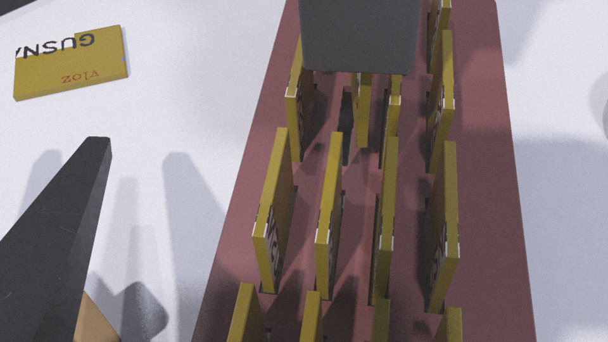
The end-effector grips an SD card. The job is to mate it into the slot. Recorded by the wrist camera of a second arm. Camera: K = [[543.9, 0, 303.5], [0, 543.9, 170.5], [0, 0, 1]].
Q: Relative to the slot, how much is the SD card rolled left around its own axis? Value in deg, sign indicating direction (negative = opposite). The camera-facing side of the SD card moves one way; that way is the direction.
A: -9

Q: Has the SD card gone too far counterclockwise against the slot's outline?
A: Yes

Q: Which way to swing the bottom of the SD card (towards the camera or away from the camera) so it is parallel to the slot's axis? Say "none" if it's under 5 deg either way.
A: none

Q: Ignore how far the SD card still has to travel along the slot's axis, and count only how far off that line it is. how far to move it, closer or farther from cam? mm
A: farther, 3.1 mm

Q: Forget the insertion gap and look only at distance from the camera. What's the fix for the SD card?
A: Move it away from the camera.
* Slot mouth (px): [345, 123]
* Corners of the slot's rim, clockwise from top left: [343, 85], [358, 86], [348, 166], [331, 165]
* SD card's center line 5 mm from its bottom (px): [358, 89]
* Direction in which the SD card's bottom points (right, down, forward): [0.04, 0.62, 0.79]
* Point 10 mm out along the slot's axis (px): [346, 92]
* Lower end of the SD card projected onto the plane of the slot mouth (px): [355, 133]
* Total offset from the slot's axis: 0.0040 m
